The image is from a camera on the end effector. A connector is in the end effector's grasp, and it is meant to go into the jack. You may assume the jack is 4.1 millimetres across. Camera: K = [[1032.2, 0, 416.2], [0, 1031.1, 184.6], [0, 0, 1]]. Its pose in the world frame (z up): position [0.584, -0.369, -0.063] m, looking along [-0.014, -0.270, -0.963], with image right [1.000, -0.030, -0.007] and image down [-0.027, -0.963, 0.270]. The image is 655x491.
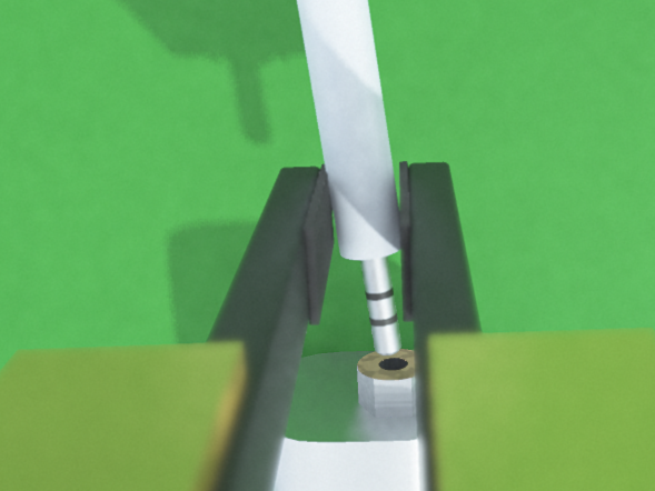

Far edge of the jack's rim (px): [393, 358]
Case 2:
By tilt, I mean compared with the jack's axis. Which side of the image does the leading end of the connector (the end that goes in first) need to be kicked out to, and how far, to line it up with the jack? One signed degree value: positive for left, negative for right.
6.3°
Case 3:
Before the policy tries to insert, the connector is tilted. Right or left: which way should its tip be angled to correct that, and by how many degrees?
Left, 6.3 degrees
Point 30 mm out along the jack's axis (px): [385, 155]
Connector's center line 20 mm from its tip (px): [364, 202]
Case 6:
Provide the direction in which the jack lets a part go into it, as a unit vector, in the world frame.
[0.00, -1.00, 0.00]
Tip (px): [388, 351]
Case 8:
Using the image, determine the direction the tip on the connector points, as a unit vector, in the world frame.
[0.11, -0.99, 0.01]
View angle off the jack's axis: 64.6 degrees
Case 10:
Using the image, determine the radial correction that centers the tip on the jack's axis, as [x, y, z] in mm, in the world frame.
[0.0, 0.0, -10.7]
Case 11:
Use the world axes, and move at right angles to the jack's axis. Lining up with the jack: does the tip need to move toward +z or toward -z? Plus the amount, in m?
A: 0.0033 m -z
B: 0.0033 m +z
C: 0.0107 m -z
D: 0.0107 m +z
C
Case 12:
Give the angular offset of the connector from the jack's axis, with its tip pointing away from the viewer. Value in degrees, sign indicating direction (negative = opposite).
-0.7
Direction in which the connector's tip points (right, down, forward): [0.14, 0.96, 0.26]
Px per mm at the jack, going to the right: 7.2
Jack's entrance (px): [393, 364]
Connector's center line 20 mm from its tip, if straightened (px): [382, 201]
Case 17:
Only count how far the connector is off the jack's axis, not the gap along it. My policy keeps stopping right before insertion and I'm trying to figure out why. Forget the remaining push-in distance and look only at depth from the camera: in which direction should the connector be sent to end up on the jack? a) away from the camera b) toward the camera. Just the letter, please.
a
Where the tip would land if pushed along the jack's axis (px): [390, 400]
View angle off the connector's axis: 66.2 degrees
